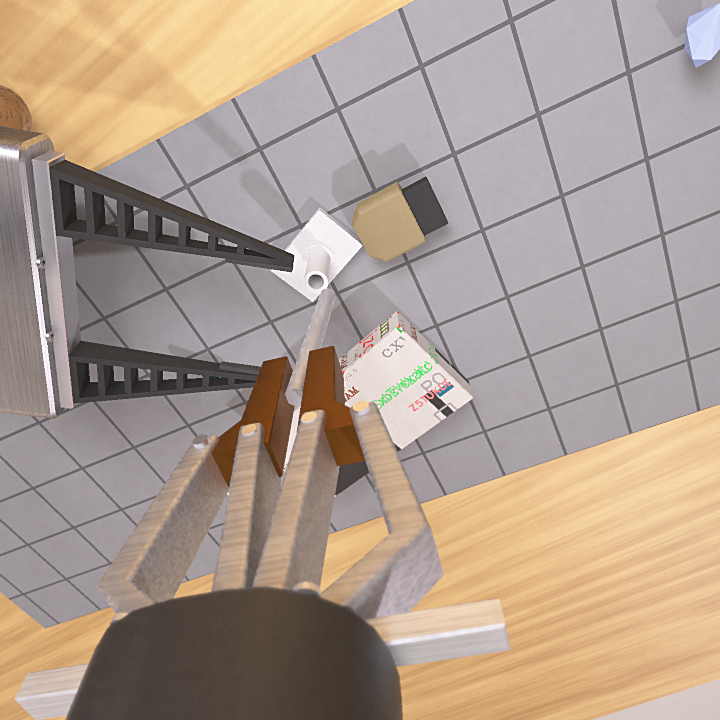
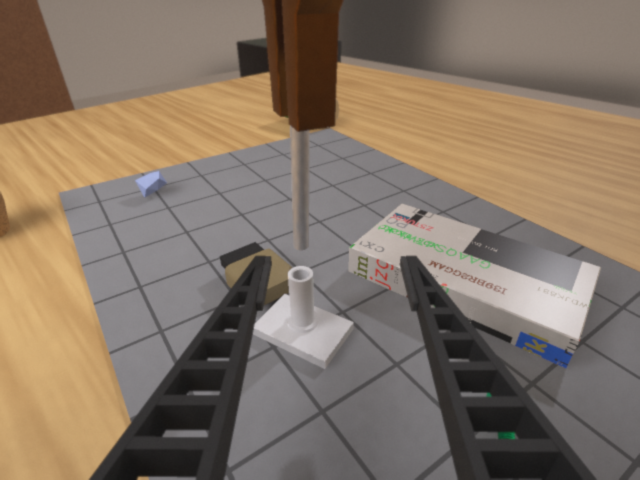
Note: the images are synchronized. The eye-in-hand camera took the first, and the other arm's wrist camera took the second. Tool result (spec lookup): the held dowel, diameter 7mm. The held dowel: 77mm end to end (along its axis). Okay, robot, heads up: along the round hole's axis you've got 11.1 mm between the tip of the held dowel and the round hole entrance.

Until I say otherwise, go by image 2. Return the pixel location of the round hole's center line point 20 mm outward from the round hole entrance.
(298, 236)

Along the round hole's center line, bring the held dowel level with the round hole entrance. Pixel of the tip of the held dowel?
(302, 265)

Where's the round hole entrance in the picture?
(300, 273)

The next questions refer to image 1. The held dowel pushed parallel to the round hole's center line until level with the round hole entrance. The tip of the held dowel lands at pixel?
(329, 285)

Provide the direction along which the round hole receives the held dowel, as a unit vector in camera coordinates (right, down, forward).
[0.00, -0.51, 0.86]

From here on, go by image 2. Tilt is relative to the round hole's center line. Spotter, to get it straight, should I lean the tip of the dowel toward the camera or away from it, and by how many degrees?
Toward the camera, 5°

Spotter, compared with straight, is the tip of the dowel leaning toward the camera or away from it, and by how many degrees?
Away from the camera, 5°

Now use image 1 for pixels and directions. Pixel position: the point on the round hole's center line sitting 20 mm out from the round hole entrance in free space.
(312, 301)

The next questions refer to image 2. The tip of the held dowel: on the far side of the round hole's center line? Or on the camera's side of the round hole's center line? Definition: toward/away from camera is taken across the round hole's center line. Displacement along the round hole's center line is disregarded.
far side

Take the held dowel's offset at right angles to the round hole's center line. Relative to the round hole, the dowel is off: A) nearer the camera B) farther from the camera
B

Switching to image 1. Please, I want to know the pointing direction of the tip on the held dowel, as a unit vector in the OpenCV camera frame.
[0.09, -0.53, 0.84]

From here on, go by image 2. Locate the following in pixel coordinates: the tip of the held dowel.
(301, 245)

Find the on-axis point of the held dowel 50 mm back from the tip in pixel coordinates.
(299, 140)

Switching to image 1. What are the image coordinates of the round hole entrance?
(315, 282)

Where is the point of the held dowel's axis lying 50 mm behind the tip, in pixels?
(308, 354)

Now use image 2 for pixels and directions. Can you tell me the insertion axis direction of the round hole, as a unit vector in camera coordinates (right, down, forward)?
[0.01, 0.83, 0.55]

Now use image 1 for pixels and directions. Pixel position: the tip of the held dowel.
(328, 295)

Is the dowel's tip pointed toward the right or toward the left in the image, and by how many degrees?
Toward the right, 5°
